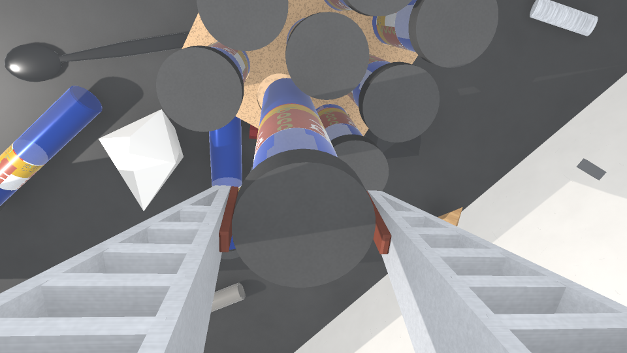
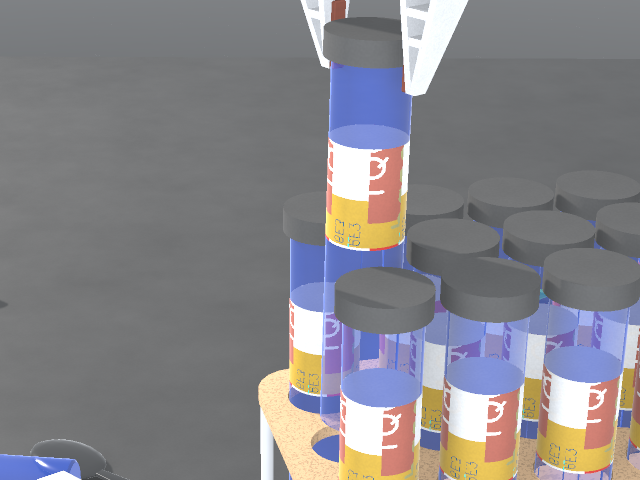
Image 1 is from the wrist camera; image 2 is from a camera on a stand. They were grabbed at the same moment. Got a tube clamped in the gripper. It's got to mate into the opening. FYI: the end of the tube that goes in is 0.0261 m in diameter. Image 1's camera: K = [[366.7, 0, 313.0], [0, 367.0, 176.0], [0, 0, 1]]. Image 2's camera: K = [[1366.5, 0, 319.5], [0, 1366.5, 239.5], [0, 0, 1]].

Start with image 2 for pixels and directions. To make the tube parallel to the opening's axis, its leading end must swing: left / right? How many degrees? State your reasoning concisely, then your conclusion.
Leading end at x=357, y=417
50 mm back along its center line: x=362, y=286
If it were straight, that would be at x=360, y=286
The difference has a component of 2.0 px right
At about 2.99 px/mm, that's 2.0 / 2.99 = 0.7 mm
Its tail end leans asin(0.7 / 50) = 1° that way, so its leading end points left
Answer: right, 1 deg
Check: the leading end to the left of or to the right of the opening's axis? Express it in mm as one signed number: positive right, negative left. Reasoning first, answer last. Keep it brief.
Leading end at x=357, y=417, opening at x=349, y=443
Gap along the axis ≈ 11.9 mm
Pushed straight in, it lands at x=356, y=446
Its miss has a component of 7.4 px right
Scale that way ≈ 2.84 px/mm
Offset = 7.4 / 2.84 = 2.6 mm
Answer: 2.6
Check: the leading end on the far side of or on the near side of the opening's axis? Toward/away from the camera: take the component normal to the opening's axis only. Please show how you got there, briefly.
Leading end at x=357, y=417, opening at x=349, y=443
Gap along the axis ≈ 11.9 mm
Pushed straight in, it lands at x=356, y=446
Its miss has a component of 3.6 px to the near side
Scale that way ≈ 1.48 px/mm
Offset = 3.6 / 1.48 = 2.4 mm
Answer: near side
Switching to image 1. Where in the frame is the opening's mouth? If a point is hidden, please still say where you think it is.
x=280, y=97
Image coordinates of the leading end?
x=286, y=101
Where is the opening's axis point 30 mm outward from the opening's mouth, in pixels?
x=280, y=109
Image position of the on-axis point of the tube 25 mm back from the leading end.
x=288, y=111
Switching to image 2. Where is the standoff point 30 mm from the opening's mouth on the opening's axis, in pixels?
x=350, y=367
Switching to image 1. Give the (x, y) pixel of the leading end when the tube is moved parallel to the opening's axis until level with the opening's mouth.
x=286, y=97
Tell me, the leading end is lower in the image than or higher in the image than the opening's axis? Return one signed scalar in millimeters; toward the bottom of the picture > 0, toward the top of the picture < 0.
0.1
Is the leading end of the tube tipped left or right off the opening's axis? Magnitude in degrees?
0 deg
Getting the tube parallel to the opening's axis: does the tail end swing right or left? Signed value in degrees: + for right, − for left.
0
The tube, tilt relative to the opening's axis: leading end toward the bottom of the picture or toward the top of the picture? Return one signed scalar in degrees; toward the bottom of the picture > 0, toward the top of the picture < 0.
1
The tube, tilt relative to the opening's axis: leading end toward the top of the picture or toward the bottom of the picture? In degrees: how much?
down, 1 deg
